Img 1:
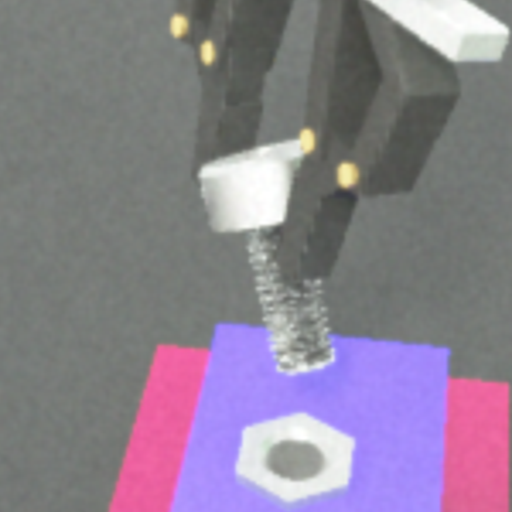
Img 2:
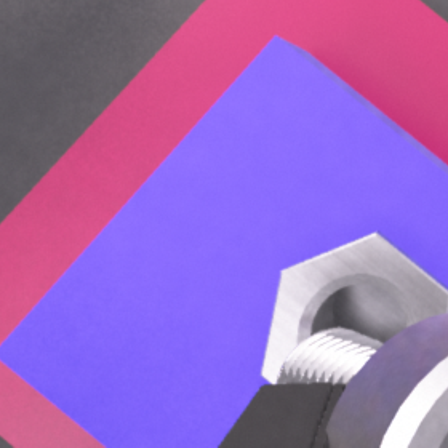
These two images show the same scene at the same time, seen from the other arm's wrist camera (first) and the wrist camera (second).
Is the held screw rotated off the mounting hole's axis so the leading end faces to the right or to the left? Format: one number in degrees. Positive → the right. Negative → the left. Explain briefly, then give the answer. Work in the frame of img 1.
Leading end at (305, 364)
50 mm back along its center line: (261, 162)
If it were straight, that would be at (319, 189)
The difference has a component of 61.7 px to the left
At about 4.35 px/mm, that's 61.7 / 4.35 = 14.2 mm
Its rear end leans asin(14.2 / 50) = 16° that way, so its leading end points to the right
=> 16
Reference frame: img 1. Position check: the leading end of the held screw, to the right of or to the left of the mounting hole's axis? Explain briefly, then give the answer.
Leading end at (305, 364), mounting hole at (295, 454)
Gap along the axis ≈ 31.1 mm
Pushed straight in, it lands at (299, 453)
Its miss has a component of 3.0 px to the right
Scale that way ≈ 3.65 px/mm
Offset = 3.0 / 3.65 = 0.8 mm
=> right
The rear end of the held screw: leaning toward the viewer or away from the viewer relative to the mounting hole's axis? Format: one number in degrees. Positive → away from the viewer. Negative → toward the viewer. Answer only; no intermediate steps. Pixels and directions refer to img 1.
25
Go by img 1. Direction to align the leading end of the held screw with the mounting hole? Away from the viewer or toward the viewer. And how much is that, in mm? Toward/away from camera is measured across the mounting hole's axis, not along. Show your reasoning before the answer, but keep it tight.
Img 1: leading end at (305, 364), mounting hole at (295, 454)
Img 2: leading end at (327, 385), mounting hole at (357, 334)
Let g be the gap along the axis, d the offset away from img 1's camera, and s the offset to the right in img 1
s ≈ 0.8 mm
In img 1 it looks 22.7 mm out along the axis: 0.72 g + 0.69 d = 22.7
In img 2 it looks 0.4 mm across the axis (right is positive): 1.0 d - 0.03 s = 0.4
Solving: g = 31.1 mm, d = 0.4 mm
=> toward, 0.4 mm
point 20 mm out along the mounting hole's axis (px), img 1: (300, 398)
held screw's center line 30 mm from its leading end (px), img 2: (418, 437)
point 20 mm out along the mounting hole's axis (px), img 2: (340, 360)
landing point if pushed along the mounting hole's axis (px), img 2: (356, 340)
